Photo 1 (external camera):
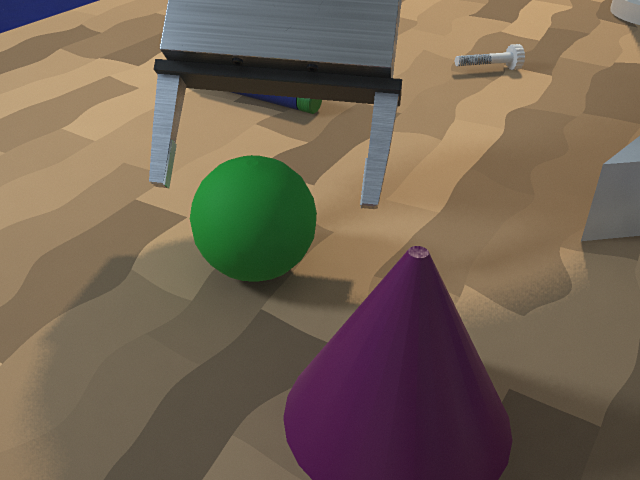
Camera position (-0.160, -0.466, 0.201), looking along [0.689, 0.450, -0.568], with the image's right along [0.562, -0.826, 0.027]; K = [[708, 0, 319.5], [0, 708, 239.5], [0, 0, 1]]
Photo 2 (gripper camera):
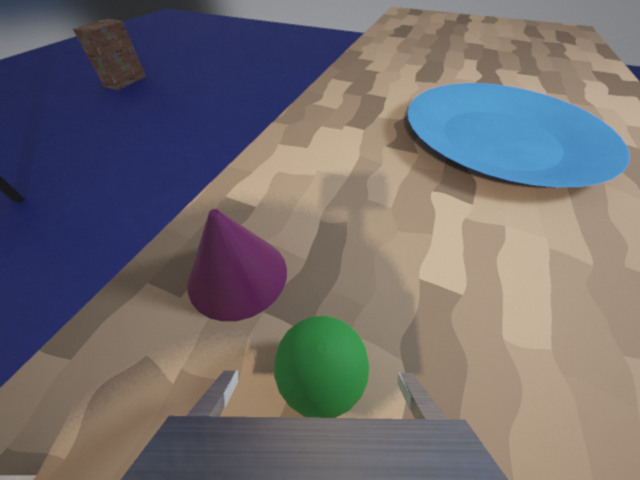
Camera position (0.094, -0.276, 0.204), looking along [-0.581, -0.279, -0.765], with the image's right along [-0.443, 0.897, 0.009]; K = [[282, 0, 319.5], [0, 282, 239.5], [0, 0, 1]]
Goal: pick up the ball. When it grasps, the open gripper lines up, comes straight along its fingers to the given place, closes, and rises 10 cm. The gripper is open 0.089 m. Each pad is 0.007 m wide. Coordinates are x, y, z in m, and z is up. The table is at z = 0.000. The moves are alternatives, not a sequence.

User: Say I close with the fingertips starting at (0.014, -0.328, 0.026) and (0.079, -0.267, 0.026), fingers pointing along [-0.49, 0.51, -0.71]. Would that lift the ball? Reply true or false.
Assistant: true

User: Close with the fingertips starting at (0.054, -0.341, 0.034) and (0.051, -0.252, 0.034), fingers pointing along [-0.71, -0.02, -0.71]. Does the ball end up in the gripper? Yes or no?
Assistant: Yes
